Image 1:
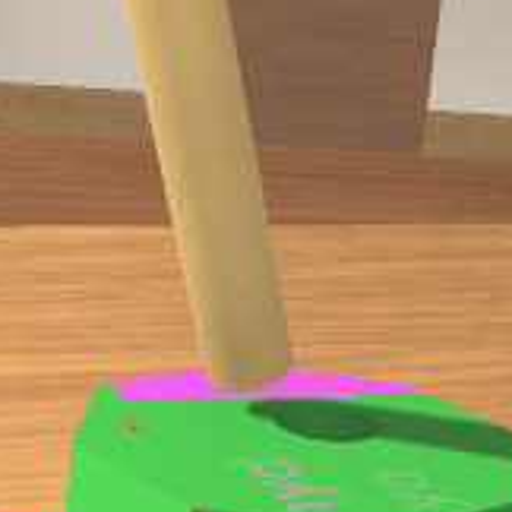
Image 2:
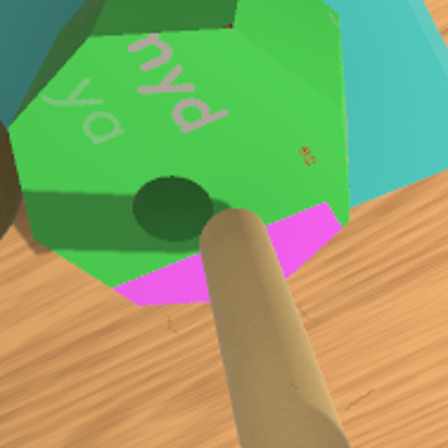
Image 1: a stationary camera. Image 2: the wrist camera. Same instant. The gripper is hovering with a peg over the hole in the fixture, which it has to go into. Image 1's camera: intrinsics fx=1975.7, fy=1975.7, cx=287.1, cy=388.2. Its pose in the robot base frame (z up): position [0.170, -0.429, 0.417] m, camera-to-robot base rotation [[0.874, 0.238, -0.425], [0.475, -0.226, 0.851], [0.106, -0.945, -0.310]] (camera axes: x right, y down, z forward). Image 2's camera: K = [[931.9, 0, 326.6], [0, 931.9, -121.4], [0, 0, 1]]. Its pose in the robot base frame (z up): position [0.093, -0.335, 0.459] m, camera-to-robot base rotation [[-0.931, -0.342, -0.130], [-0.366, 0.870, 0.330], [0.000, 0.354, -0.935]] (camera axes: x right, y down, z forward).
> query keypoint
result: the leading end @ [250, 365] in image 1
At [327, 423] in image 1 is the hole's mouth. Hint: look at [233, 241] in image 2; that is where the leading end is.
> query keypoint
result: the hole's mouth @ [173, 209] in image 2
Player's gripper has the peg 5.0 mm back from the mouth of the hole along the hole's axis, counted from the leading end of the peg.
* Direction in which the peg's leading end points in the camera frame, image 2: [-0.22, -0.05, 0.97]
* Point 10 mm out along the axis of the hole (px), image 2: [162, 257]
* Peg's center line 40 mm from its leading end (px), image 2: [280, 400]
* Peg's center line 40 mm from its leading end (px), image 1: [185, 47]
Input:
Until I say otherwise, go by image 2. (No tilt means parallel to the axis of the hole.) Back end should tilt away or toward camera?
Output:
away
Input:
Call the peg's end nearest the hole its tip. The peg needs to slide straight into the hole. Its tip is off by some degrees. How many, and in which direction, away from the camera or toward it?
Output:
20 degrees, away from the camera.
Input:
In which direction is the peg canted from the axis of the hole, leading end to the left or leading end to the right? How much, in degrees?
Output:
Left, 9°
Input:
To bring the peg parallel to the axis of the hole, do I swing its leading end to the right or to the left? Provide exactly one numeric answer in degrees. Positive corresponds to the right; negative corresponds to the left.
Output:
9
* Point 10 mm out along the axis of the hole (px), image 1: [337, 339]
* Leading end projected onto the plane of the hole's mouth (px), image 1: [245, 406]
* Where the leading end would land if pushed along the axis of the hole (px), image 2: [236, 218]
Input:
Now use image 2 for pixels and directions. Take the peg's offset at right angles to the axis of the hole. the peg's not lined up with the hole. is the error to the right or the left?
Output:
to the right
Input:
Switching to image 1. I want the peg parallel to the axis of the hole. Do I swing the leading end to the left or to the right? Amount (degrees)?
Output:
Left, 14°
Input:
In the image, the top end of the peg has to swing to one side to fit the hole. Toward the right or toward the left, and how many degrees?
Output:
Toward the right, 14°
